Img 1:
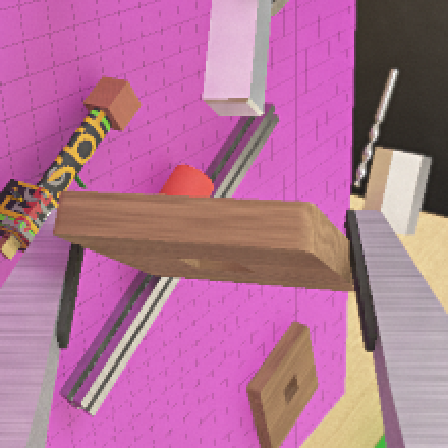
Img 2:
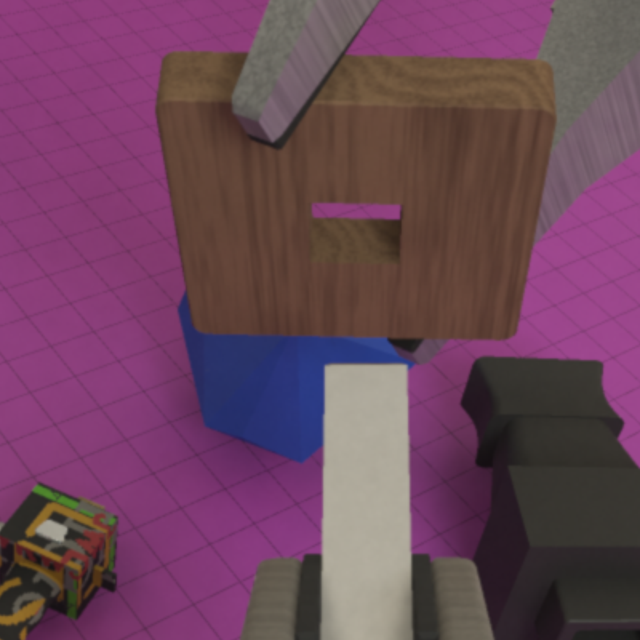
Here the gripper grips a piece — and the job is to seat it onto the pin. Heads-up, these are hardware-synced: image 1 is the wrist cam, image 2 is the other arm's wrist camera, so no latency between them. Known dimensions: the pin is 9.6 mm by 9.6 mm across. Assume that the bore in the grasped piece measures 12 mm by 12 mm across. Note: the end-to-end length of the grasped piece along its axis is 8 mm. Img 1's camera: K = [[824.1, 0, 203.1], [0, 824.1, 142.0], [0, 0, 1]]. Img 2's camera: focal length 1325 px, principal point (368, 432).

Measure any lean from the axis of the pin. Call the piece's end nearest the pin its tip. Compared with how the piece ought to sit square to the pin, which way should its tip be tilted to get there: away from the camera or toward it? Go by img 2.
Away from the camera

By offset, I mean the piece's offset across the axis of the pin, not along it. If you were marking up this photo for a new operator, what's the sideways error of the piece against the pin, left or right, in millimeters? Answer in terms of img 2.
Left, 1.4 mm

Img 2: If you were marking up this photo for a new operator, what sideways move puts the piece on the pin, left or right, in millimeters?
Right, 1.4 mm

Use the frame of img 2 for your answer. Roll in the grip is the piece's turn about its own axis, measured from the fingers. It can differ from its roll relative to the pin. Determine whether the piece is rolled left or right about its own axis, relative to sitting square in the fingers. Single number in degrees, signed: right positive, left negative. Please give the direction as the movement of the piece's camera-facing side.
19.5

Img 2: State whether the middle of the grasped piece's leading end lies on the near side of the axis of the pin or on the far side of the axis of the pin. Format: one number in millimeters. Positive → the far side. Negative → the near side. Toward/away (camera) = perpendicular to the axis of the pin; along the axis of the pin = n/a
0.8

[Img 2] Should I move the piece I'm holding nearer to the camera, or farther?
I should move it nearer.

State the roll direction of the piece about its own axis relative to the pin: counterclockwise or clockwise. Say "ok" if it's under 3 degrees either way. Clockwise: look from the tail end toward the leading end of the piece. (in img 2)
ok

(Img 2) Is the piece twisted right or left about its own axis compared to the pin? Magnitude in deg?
right, 0.7 degrees
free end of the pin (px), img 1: (233, 109)
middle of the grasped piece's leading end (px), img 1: (221, 225)
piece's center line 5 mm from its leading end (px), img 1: (218, 250)
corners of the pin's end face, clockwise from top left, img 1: (206, 103), (247, 102), (258, 115), (220, 116)
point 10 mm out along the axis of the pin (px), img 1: (229, 158)
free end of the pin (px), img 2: (366, 381)
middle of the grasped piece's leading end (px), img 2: (355, 234)
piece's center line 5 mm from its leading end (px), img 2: (355, 205)
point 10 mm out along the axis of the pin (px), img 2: (365, 313)
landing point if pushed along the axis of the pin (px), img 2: (354, 384)
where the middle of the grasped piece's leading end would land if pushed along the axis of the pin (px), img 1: (231, 111)
